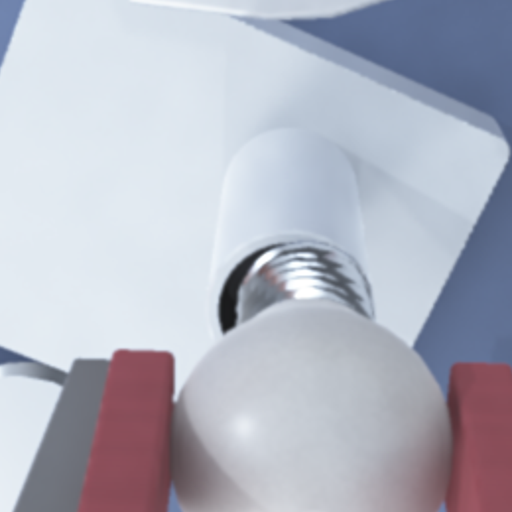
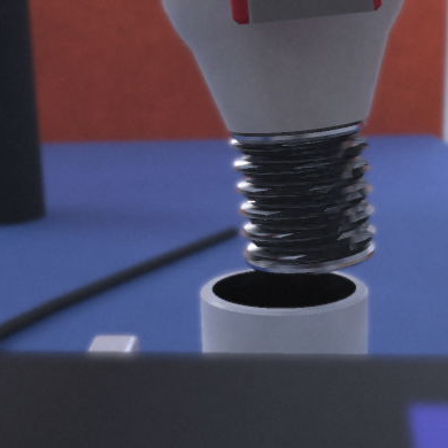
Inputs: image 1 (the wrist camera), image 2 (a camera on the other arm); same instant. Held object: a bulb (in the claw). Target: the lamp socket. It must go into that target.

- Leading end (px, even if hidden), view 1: (306, 300)
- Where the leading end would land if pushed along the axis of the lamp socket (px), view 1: (305, 288)
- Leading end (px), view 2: (310, 257)
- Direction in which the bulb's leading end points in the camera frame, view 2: [0.10, 0.95, 0.29]
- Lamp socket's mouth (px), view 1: (289, 311)
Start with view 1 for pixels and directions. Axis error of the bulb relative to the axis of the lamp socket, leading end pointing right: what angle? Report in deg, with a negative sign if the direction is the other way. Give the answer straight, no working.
-0.2
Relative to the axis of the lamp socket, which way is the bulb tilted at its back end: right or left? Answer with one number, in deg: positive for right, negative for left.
0.2
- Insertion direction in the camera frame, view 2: [0.01, 0.96, 0.28]
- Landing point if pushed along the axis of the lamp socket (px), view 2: (310, 290)
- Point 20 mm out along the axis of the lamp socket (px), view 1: (289, 373)
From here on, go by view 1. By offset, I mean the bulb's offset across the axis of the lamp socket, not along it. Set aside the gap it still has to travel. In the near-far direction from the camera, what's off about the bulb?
It's too near the camera.
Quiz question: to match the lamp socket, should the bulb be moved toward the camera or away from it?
Away from it
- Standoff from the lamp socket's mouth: 4.3 mm
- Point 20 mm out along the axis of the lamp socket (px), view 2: (282, 130)
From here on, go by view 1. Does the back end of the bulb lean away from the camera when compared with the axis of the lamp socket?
Yes
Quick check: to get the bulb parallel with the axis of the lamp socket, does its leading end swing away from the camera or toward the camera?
Away
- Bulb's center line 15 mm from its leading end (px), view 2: (299, 138)
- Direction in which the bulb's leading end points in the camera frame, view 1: [-0.01, -0.50, 0.87]
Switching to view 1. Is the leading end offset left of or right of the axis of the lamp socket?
Right
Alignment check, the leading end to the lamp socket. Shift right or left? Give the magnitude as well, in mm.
2.1 mm left
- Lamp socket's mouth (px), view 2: (284, 287)
